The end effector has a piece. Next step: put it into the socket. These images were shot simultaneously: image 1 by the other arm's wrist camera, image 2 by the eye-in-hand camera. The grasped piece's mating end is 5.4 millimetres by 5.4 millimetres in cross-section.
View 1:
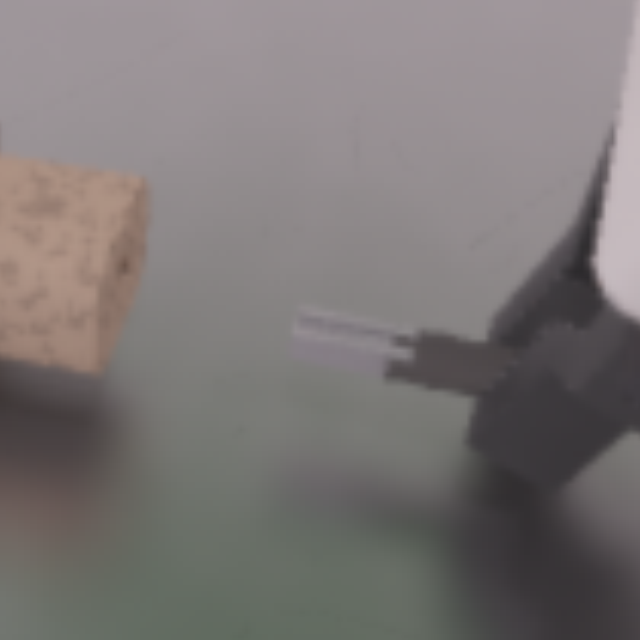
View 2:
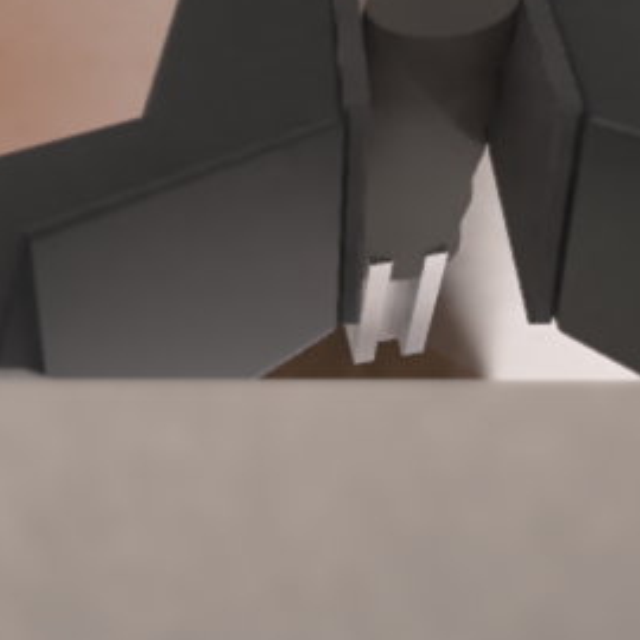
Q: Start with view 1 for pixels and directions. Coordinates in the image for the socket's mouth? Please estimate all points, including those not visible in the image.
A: [125, 265]
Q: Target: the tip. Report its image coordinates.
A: [294, 331]
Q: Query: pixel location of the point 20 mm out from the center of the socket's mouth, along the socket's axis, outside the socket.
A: [264, 289]
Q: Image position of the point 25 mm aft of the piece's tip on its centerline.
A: [475, 368]
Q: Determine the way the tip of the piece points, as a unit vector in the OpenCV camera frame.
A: [-0.93, -0.22, 0.31]
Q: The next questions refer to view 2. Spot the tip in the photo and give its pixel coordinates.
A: [380, 327]
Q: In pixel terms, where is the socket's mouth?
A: [368, 512]
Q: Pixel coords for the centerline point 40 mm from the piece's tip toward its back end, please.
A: [439, 18]
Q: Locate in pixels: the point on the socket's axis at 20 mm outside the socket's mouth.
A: [384, 435]
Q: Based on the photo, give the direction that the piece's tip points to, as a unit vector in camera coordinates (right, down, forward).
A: [-0.01, 0.55, 0.84]
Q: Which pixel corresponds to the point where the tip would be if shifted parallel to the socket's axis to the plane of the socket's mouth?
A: [361, 436]
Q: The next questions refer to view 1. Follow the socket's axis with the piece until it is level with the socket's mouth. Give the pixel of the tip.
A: [124, 301]
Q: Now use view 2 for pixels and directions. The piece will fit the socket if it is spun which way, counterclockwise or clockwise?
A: clockwise
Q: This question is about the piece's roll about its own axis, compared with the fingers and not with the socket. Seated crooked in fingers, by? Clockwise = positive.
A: -11°
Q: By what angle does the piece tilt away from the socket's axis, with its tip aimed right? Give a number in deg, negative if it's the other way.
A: 0
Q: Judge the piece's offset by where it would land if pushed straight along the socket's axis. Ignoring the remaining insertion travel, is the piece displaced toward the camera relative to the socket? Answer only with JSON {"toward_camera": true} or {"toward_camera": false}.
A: {"toward_camera": false}
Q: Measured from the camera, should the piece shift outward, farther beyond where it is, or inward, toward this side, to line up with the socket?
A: Inward
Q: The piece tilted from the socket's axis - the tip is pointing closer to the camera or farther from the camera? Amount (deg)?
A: closer, 1°
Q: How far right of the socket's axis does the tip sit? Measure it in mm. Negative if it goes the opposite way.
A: -1.9
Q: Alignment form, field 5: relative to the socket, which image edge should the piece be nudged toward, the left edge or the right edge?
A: Right edge
